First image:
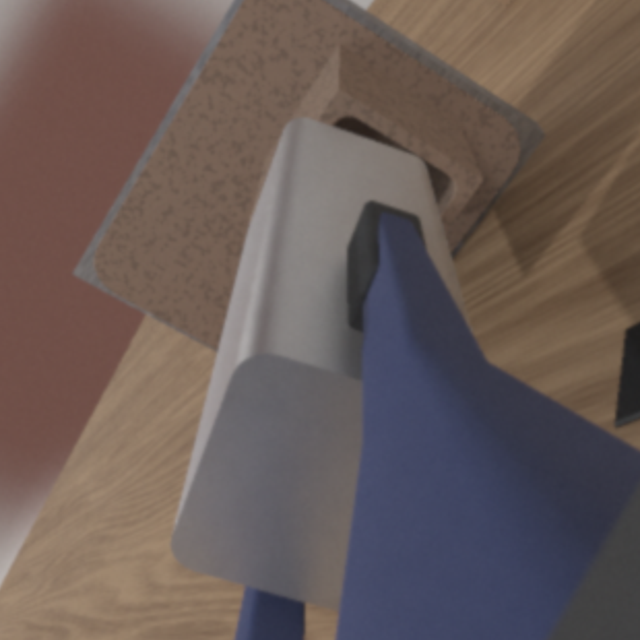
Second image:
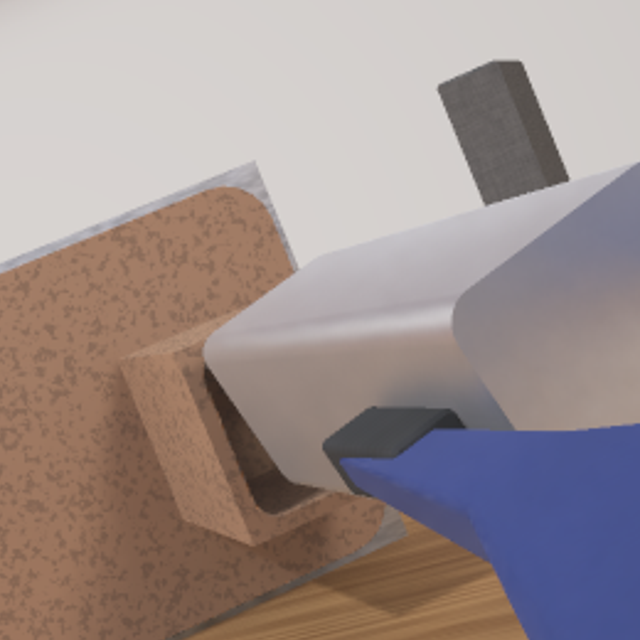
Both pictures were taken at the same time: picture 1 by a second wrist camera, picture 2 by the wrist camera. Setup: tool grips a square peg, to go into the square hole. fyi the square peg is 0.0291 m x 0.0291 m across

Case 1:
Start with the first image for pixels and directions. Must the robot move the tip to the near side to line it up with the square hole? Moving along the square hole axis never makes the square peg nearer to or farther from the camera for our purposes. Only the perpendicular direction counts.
no
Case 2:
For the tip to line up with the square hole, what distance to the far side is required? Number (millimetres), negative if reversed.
+4.3
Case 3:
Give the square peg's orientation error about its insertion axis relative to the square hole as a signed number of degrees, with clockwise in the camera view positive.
-13°
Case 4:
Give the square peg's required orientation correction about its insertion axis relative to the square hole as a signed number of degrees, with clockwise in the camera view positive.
13°
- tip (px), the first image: (336, 203)
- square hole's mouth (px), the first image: (364, 203)
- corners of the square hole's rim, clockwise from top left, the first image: (343, 109), (462, 184), (383, 290), (268, 223)
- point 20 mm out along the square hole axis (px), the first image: (367, 242)
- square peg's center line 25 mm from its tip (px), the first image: (335, 257)
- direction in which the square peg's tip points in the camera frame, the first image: [0.00, -0.36, 0.93]
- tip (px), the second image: (315, 368)
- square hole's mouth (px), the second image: (306, 408)
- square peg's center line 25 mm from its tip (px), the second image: (377, 364)
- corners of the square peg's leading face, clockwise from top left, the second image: (193, 346), (334, 244), (433, 389), (295, 493)
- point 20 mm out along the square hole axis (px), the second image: (352, 410)
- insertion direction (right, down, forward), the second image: [-0.14, 0.04, 0.99]
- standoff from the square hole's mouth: 10.7 mm
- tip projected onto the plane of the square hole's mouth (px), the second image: (292, 369)
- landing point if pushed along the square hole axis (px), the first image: (336, 185)
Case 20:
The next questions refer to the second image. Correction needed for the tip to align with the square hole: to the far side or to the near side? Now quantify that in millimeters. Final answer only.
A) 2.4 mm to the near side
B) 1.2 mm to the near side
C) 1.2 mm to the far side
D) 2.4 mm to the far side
D
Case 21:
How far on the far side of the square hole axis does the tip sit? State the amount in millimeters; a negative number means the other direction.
-2.4
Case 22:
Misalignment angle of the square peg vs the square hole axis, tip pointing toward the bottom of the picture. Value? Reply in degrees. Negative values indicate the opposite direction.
0
